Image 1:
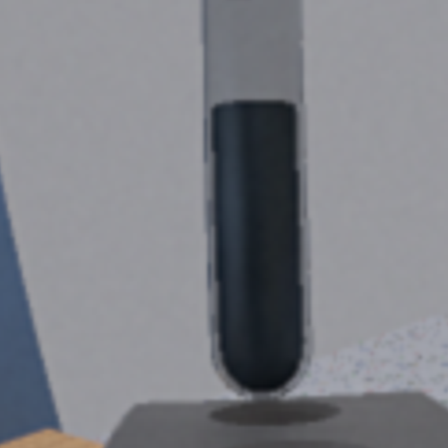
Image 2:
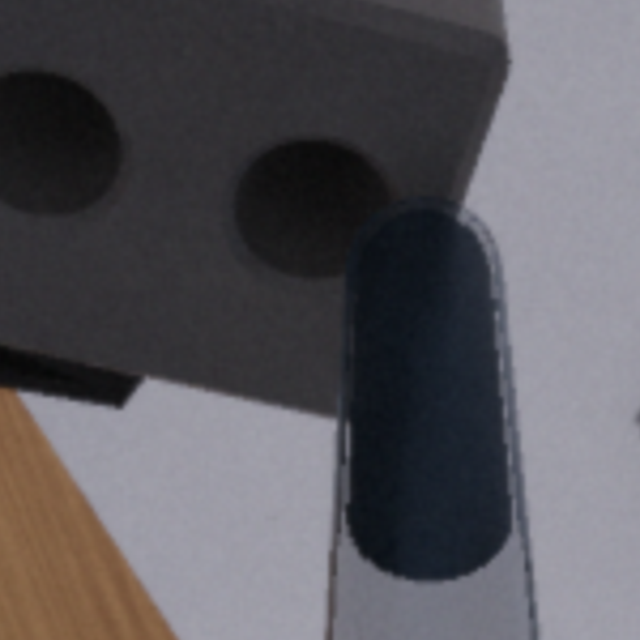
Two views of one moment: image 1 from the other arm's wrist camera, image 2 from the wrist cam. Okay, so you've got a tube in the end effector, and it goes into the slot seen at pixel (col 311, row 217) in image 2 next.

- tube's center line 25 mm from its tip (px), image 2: (426, 382)
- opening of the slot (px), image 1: (274, 412)
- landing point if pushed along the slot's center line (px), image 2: (422, 235)
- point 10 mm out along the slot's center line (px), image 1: (272, 339)
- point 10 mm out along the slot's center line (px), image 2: (306, 270)
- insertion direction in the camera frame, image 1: [0.03, 1.00, -0.01]
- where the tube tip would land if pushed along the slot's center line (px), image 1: (263, 399)
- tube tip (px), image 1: (263, 398)
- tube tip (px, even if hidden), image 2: (422, 236)
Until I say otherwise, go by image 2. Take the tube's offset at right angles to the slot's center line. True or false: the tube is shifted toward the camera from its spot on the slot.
False
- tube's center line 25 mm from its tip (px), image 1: (257, 230)
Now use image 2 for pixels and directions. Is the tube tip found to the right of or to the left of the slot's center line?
right
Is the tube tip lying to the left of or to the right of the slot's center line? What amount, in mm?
11.0 mm right
